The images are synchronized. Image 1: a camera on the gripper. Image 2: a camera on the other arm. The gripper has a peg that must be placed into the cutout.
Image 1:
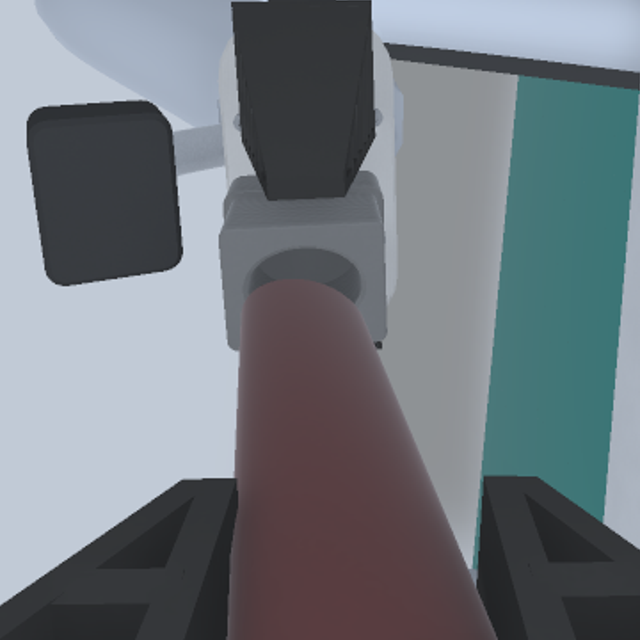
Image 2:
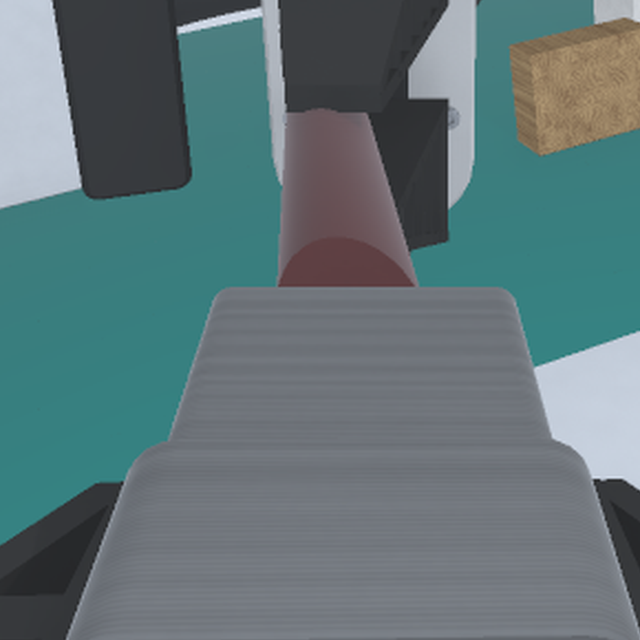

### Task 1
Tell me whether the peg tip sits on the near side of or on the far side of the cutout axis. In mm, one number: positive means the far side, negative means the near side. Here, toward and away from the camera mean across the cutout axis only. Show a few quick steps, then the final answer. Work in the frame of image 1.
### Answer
Image 1: tip at (304, 325), cutout at (305, 288)
Image 2: tip at (355, 327), cutout at (364, 444)
Let g be the gap along the axis, d the offset away from image 1's camera, and s the offset to the right in image 1
s ≈ 0.2 mm
In image 1 it looks 5.7 mm out along the axis: 0.37 g + 0.93 d = 5.7
In image 2 it looks 10.7 mm out along the axis: 0.6 g + 0.08 d - 0.79 s = 10.7
Solving: g = 18.2 mm, d = -1.1 mm
Answer: -1.1
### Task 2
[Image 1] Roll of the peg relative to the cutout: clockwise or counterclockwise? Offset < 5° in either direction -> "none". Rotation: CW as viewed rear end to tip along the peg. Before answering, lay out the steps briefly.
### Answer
Across its tip, its midline runs from (243, 305) to (363, 344)
Matched to the cutout, that would run from (239, 331) to (368, 319)
So it's rolled about 24° clockwise
Answer: clockwise
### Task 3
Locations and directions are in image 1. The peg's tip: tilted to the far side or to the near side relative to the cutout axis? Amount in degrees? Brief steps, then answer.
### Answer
If it were straight, the peg would be seen about 24° from end-on
It's seen about 20° from end-on
Its rear end leans 24 - 20 = 4° to the near side, so its tip points to the far side
Answer: far side, 4°
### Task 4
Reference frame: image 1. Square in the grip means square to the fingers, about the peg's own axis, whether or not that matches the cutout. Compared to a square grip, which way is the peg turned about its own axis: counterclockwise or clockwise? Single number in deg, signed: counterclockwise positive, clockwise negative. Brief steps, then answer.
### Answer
Across its tip, its midline runs from (243, 305) to (363, 344)
Square in the fingers, that would run from (239, 328) to (368, 322)
So it's rolled about 22° clockwise
Answer: -22
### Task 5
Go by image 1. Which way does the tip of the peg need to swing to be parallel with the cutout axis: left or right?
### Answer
right
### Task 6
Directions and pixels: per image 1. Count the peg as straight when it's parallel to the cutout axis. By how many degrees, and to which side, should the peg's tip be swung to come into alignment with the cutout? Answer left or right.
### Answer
4 degrees, right
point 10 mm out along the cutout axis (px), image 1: (304, 311)
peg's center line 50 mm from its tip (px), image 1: (340, 512)
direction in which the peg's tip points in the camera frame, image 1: [-0.19, -0.18, 0.96]
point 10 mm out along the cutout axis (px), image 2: (366, 373)
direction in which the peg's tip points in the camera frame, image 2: [0.11, 0.24, -0.97]
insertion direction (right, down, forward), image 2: [0.03, 0.32, -0.95]
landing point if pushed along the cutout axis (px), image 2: (350, 447)
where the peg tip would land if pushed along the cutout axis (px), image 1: (306, 281)
